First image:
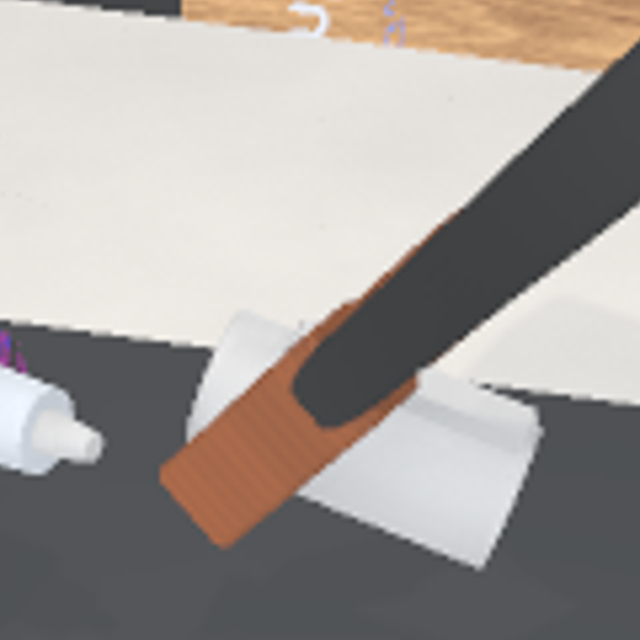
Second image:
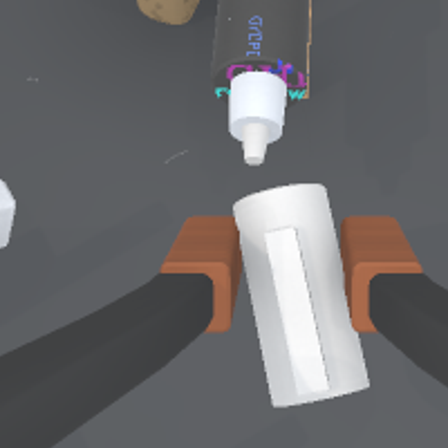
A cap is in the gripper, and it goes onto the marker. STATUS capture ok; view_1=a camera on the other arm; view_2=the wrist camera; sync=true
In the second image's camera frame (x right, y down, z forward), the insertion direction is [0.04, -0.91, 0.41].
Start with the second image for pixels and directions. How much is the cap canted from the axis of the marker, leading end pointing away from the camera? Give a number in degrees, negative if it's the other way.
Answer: -14

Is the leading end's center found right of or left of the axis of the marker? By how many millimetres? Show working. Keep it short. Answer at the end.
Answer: Leading end at [278, 196], marker at [253, 160]
Gap along the axis ≈ 12.2 mm
Pushed straight on, it lands at [281, 134]
Its miss has a component of 26.5 px right
Scale that way ≈ 5.54 px/mm
Offset = 26.5 / 5.54 = 4.8 mm
So: Right, 4.8 mm

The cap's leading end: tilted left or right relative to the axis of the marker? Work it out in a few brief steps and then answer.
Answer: Leading end at [278, 196]
30 mm back along its center line: [316, 375]
If it were straight, that would be at [270, 374]
The difference has a component of 49.0 px right
At about 6.39 px/mm, that's 49.0 / 6.39 = 7.7 mm
Its rear end leans asin(7.7 / 30) = 15° that way, so its leading end points left
So: Left

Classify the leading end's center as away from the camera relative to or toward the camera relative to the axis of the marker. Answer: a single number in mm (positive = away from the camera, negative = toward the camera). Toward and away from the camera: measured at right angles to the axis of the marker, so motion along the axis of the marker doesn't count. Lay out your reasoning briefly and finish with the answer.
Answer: The second image: leading end at [278, 196], marker at [253, 160]
The first image: leading end at [214, 379], marker at [94, 447]
Let g be the gap along the axis, d the offset away from the second image's camera, and s the offset to the right in the second image
s ≈ 4.8 mm
In the second image it looks 5.7 mm out along the axis: 0.87 g + 0.49 d - 0.01 s = 5.7
In the first image it looks -10.9 mm across the axis (down is positive): 0.85 d - 0.53 s = -10.9
Solving: g = 12.1 mm, d = -9.8 mm
So: -9.8

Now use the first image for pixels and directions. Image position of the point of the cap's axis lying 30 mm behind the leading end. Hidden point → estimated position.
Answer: [481, 486]

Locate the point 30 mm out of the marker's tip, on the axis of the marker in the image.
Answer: [333, 527]

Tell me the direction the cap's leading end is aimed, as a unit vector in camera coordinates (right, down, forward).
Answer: [-0.91, -0.39, 0.15]

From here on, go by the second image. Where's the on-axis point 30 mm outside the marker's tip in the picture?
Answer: [243, 315]

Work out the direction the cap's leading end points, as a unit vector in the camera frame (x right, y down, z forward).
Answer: [-0.21, -0.97, 0.16]

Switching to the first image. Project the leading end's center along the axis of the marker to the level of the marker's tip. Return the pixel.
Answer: [120, 350]
